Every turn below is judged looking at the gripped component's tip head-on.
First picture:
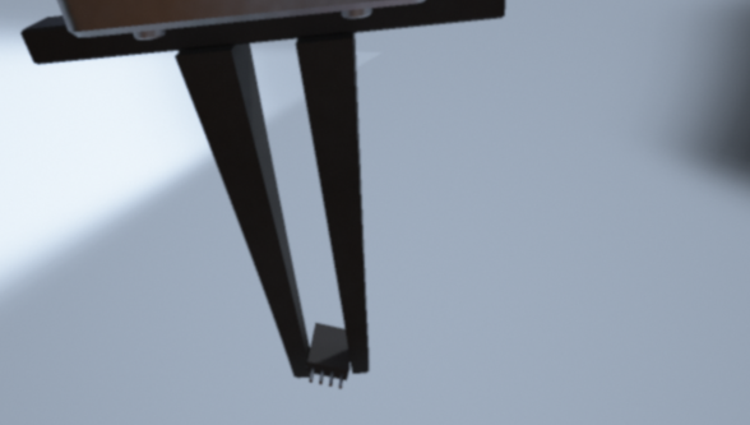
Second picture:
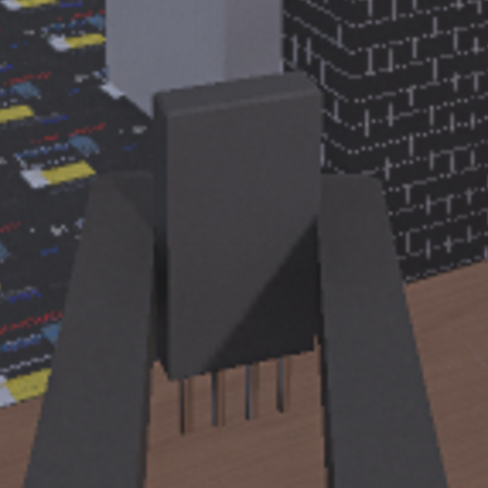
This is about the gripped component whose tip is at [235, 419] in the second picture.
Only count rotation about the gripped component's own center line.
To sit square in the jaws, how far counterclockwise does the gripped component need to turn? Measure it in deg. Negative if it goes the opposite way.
19

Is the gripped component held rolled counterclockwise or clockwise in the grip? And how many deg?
clockwise, 19°
